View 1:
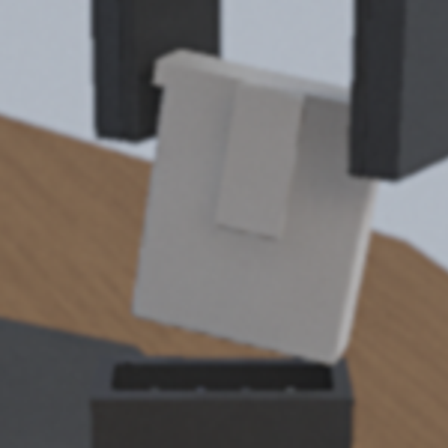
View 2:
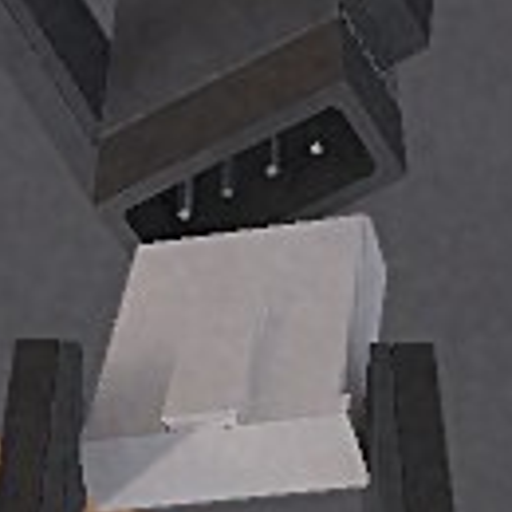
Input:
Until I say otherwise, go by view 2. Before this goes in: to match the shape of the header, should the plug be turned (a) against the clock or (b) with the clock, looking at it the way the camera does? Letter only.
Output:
a

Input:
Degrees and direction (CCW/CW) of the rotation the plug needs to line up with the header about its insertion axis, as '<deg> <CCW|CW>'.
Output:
15 CCW

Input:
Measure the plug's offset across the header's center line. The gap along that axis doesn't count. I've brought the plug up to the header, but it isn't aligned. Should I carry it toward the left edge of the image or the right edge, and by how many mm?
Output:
The left edge, 1 mm

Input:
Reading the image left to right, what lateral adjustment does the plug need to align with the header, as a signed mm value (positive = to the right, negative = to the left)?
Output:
-1 mm

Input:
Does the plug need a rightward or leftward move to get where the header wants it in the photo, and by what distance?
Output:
Leftward, 1 mm

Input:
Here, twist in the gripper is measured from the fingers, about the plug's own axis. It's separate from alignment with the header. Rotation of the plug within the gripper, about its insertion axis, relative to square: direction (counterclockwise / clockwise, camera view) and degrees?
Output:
counterclockwise, 17°

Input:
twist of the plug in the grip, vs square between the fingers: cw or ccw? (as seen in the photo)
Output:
ccw

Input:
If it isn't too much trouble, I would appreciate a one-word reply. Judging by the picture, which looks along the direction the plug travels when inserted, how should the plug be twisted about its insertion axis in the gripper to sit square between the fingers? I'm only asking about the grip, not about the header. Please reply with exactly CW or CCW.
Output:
CW

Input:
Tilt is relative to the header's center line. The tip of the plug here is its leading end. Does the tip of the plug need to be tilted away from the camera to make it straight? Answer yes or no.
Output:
yes

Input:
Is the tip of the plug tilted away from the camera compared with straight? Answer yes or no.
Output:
no

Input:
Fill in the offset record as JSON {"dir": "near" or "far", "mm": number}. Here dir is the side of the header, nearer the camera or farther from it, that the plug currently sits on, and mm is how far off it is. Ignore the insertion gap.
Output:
{"dir": "far", "mm": 5}

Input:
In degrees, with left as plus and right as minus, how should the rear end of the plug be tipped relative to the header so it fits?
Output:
-8°
